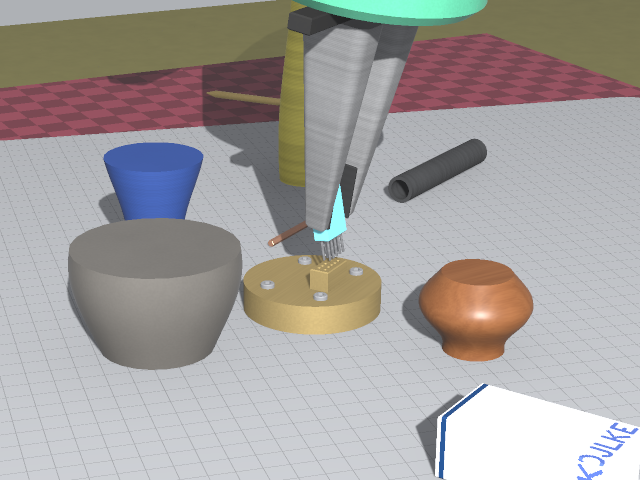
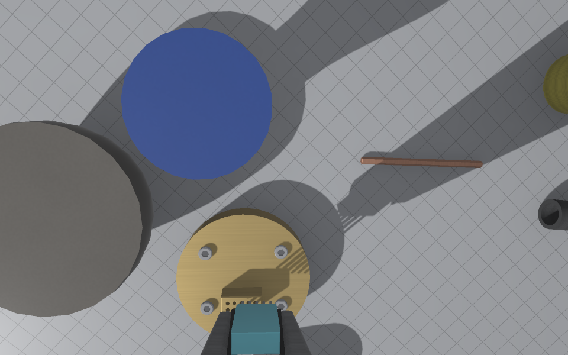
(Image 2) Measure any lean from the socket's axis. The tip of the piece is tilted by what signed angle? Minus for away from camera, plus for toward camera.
-10°

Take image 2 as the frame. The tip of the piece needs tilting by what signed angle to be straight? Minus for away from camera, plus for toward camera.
+10°

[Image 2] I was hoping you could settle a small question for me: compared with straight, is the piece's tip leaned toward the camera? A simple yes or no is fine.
No

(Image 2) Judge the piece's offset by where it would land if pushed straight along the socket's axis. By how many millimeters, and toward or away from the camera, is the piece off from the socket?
1 mm toward the camera.

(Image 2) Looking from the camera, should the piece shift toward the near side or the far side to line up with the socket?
Far side

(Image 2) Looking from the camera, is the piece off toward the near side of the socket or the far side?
Near side

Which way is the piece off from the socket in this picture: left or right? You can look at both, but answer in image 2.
right
